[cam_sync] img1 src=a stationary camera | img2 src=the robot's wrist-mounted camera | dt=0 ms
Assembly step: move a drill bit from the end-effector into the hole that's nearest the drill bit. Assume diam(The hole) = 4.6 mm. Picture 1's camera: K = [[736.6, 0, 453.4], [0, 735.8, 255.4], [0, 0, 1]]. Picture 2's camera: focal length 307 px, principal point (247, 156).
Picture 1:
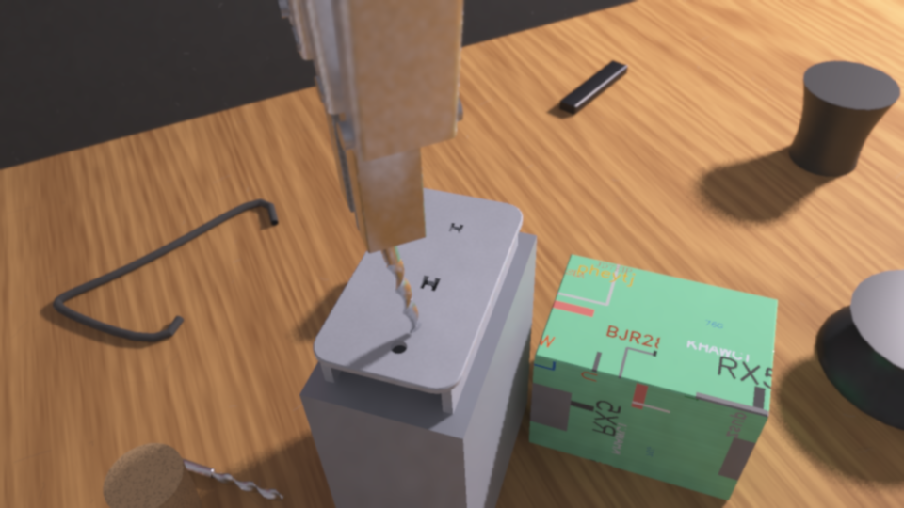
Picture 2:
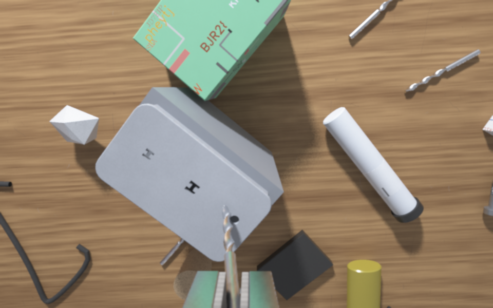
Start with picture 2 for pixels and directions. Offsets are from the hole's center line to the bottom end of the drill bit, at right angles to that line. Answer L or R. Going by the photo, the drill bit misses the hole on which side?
L
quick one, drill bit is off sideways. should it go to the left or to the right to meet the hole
to the right
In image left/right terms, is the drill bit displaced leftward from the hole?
Yes
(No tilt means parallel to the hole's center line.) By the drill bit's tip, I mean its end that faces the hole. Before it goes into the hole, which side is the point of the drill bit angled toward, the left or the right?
It's angled toward the left.
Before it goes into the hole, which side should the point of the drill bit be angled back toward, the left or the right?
It should be angled back toward the right.
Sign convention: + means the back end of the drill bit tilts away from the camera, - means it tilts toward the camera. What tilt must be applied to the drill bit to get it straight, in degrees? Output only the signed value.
-7
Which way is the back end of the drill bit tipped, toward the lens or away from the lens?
Away from the lens
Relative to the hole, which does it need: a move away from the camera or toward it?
away
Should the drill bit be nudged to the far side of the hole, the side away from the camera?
Yes
